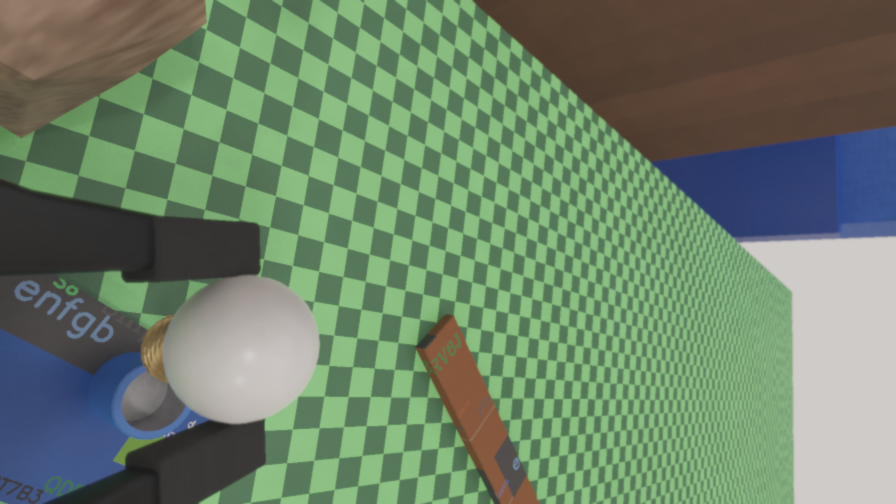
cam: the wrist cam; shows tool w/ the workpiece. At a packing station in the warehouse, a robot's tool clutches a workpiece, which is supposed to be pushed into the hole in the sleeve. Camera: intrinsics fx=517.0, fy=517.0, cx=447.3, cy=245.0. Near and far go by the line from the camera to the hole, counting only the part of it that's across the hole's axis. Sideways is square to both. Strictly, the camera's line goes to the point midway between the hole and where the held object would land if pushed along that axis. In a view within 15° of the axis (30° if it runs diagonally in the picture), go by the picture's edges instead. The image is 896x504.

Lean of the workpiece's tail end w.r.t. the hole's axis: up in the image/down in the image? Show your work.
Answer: Leading end at [176, 348]
30 mm back along its center line: [247, 347]
If it were straight, that would be at [248, 365]
The difference has a component of 16.3 px up in the image
At about 6.35 px/mm, that's 16.3 / 6.35 = 2.6 mm
Its tail end leans asin(2.6 / 30) = 5° that way, so its leading end points down in the image
Answer: Up

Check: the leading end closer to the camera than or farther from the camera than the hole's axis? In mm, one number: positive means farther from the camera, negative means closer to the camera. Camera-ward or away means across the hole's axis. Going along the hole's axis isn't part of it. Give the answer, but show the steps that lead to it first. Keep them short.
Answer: Leading end at [176, 348], hole at [156, 399]
Gap along the axis ≈ 27.4 mm
Pushed straight in, it lands at [130, 337]
Its miss has a component of 52.8 px closer to the camera
Scale that way ≈ 4.23 px/mm
Offset = 52.8 / 4.23 = 12.5 mm
Answer: -12.5

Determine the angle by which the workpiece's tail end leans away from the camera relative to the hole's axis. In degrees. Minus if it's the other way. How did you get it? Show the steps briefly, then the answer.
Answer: If it were straight, the workpiece would be seen about 22° from end-on
It's seen about 20° from end-on
Its tail end leans 22 - 20 = 2° closer to the camera, so its leading end points farther from the camera
Answer: -2
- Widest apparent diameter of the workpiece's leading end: 72 px
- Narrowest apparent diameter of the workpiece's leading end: 64 px
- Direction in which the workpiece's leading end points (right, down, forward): [-0.74, 0.14, 0.66]
